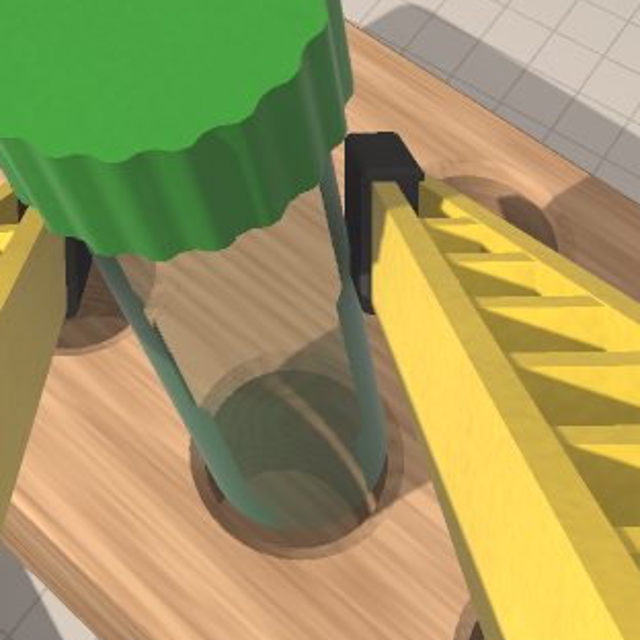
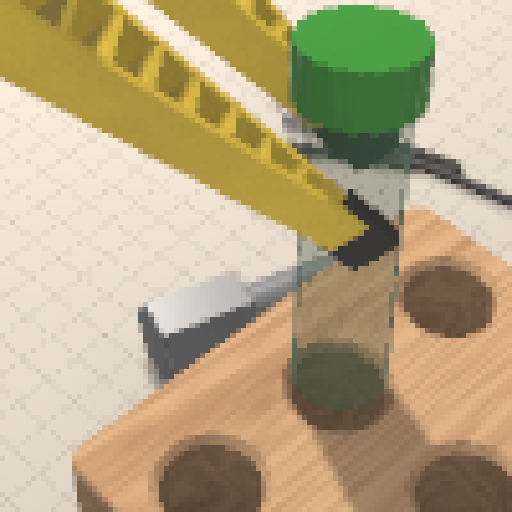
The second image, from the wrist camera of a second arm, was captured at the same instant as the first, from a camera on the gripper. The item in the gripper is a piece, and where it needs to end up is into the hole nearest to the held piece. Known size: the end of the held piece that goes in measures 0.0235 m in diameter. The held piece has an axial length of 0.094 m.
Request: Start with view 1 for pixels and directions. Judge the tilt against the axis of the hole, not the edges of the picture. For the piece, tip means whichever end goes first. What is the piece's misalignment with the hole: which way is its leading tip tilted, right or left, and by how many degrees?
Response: Right, 9 degrees
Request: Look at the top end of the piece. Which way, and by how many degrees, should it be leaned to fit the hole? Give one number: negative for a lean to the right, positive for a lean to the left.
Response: -9°
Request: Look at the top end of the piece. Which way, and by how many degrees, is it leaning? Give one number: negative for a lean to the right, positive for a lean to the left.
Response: +9°
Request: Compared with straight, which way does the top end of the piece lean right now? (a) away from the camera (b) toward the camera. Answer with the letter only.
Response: b
